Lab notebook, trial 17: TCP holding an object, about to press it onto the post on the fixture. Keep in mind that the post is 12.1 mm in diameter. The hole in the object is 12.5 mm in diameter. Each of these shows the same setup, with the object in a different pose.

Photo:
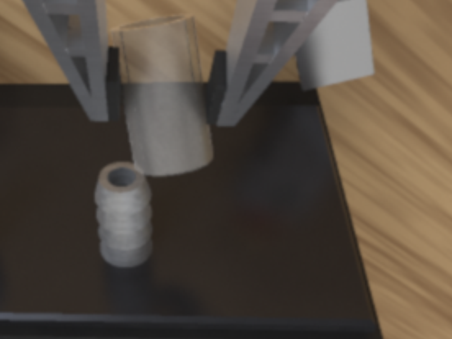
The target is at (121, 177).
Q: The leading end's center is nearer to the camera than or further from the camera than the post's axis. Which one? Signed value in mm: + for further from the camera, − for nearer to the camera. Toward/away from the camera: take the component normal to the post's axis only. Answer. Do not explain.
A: -0.5
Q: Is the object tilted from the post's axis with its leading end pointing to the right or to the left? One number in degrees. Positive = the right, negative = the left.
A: 7
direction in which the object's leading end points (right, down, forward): [0.17, 0.93, 0.33]

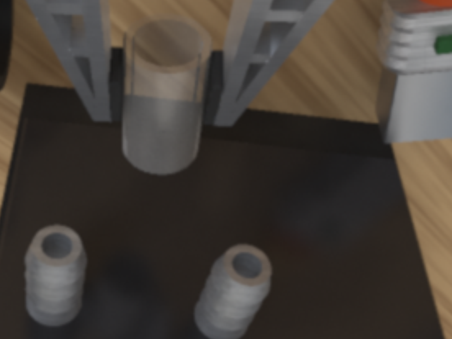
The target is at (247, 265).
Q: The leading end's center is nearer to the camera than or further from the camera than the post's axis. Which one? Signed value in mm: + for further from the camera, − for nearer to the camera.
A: 18.3
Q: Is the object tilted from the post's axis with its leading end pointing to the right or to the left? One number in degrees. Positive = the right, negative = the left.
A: 6
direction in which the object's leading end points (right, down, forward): [0.00, 0.60, 0.80]

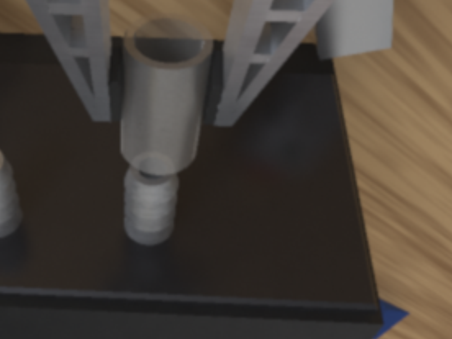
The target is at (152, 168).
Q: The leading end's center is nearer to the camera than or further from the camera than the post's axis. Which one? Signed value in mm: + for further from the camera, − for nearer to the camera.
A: 1.5
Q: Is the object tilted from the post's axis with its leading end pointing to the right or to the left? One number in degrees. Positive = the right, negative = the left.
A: -1
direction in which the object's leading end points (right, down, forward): [-0.02, 0.63, 0.78]

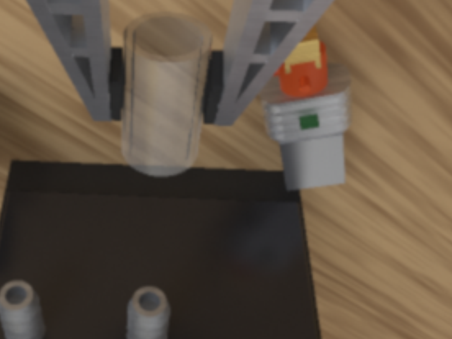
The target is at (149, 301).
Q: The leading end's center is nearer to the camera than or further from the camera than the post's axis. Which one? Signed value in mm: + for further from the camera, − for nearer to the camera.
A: 3.9
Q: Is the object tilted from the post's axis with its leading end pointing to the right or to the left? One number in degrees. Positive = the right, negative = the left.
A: 0
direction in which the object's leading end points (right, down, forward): [-0.01, 0.68, 0.73]

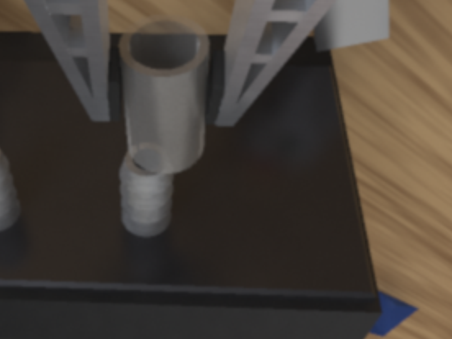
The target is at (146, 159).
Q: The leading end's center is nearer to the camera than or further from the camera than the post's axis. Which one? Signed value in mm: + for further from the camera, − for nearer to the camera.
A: 0.2
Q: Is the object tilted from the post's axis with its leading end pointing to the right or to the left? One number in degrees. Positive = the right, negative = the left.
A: 2
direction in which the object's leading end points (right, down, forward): [0.07, 0.57, 0.82]

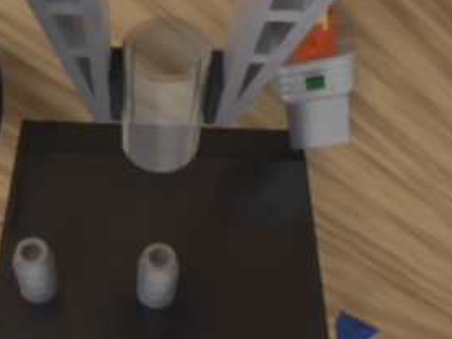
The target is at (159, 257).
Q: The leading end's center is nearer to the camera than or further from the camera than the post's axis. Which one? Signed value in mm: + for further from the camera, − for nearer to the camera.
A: -3.7
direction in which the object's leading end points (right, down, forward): [0.00, 0.52, 0.86]

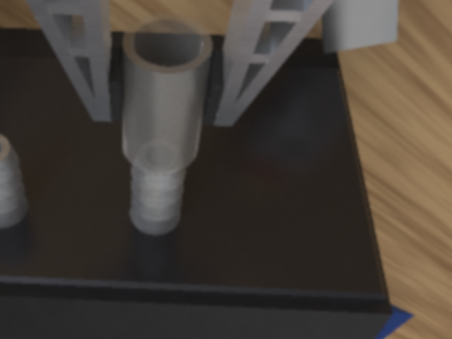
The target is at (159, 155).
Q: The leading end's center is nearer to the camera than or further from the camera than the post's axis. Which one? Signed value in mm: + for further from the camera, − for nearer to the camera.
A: 0.0
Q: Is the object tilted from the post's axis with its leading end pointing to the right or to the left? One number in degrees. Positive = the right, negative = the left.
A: 0
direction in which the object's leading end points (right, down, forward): [0.00, 0.60, 0.80]
